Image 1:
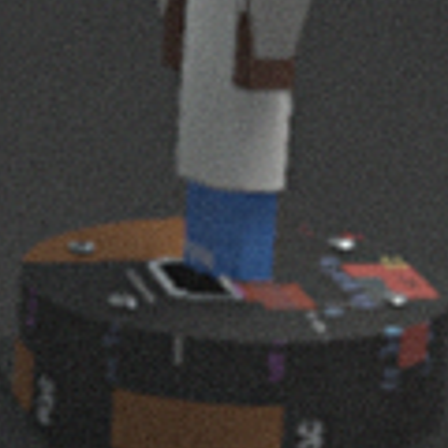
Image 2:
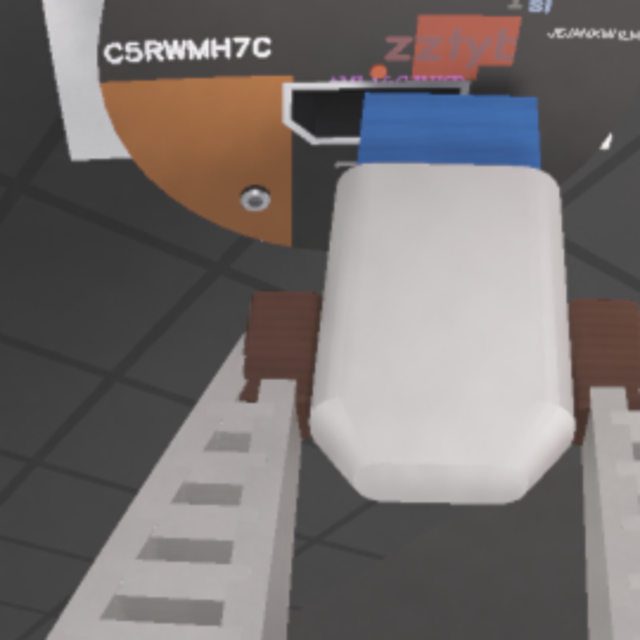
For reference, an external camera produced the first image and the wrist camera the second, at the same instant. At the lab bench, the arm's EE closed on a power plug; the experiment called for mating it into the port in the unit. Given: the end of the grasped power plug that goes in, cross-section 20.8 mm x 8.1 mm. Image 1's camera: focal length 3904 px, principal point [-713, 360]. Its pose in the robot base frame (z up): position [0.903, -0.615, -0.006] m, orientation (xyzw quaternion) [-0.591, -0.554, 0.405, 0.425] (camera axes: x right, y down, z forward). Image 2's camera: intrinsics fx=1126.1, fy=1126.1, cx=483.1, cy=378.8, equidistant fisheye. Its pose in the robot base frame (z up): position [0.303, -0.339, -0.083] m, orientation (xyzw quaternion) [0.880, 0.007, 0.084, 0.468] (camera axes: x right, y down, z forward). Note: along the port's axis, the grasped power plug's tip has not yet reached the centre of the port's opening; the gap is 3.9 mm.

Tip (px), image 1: [222, 270]
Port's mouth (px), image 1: [192, 278]
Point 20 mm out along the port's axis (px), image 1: [200, 157]
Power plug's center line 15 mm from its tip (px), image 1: [229, 176]
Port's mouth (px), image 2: [374, 112]
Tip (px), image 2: [450, 118]
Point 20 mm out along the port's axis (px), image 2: [388, 229]
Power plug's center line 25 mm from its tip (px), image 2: [446, 266]
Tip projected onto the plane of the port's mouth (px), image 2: [446, 98]
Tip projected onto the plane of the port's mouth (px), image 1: [220, 294]

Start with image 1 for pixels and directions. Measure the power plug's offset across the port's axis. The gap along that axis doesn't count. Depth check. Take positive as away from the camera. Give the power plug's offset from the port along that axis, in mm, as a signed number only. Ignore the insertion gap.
-8.0

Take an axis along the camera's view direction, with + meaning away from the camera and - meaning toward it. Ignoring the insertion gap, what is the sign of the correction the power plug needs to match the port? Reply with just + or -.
+

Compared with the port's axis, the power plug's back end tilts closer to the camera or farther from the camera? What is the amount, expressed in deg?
9° farther

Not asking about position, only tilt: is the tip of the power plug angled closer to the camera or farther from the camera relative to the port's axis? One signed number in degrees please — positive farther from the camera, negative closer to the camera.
-9

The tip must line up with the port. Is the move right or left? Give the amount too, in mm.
4.6 mm left

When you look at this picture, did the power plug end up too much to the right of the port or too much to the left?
right

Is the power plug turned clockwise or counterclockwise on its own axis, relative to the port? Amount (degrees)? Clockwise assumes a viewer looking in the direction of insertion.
5° counterclockwise

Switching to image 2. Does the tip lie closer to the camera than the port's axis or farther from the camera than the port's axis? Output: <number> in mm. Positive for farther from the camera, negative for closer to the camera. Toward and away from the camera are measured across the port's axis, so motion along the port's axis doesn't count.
-0.6

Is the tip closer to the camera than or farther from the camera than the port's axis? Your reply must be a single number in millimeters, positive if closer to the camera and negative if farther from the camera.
0.6
